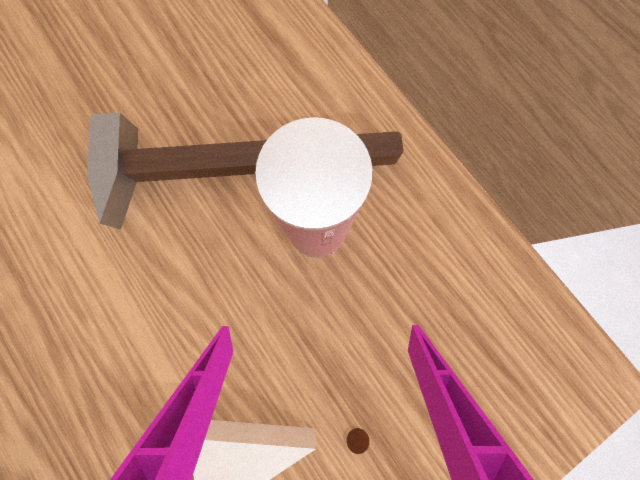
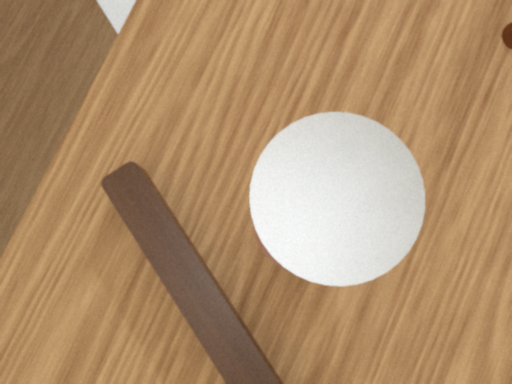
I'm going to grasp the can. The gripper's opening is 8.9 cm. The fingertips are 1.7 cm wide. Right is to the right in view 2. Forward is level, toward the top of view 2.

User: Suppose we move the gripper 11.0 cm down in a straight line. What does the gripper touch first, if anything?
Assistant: The table
